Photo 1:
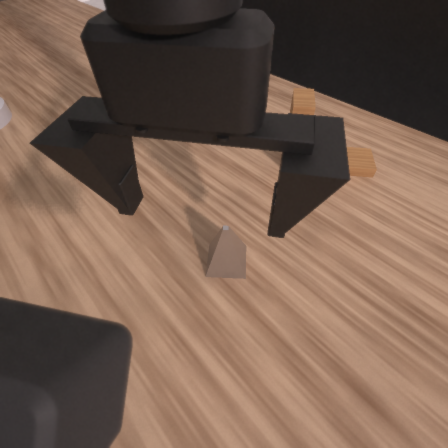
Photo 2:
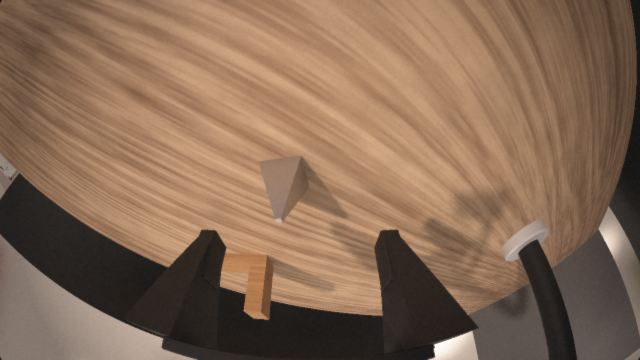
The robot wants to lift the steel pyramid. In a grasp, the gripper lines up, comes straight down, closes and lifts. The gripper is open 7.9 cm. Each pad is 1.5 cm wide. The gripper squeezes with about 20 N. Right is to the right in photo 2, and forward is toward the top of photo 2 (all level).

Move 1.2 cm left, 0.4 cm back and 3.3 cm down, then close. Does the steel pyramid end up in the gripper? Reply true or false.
true

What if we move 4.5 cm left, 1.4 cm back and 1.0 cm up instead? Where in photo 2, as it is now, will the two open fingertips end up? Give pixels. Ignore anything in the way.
[162, 259] and [287, 271]

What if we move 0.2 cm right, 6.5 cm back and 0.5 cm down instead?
[254, 279] and [360, 279]

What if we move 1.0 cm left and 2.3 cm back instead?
[220, 258] and [352, 261]

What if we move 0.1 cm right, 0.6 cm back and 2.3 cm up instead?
[218, 285] and [383, 286]

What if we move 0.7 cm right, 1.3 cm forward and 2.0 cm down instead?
[236, 194] and [387, 192]

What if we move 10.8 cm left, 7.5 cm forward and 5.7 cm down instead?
[95, 93] and [174, 67]

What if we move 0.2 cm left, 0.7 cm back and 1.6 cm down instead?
[228, 222] and [365, 221]

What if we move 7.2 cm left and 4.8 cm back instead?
[163, 265] and [256, 277]
